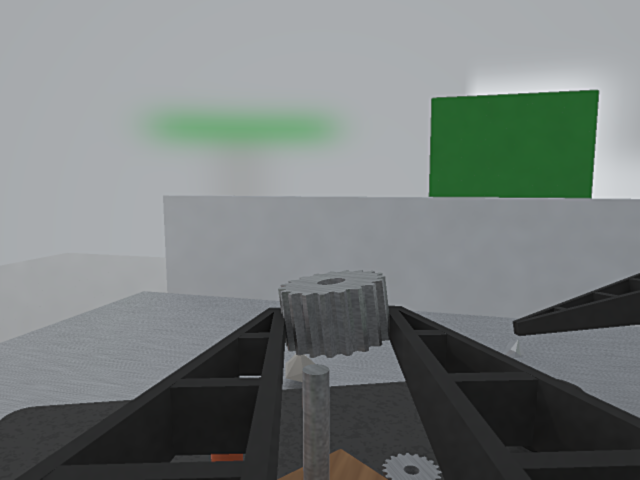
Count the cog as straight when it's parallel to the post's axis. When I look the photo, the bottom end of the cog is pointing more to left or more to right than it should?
right
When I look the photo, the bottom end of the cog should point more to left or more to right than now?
left
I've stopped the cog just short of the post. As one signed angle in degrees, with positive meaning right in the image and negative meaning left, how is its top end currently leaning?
-7°
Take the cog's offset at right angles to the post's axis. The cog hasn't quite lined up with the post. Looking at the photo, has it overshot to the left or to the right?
It has overshot to the right.
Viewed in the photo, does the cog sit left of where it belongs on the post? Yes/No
No
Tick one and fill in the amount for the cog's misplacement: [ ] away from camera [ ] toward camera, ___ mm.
Toward camera, 1 mm
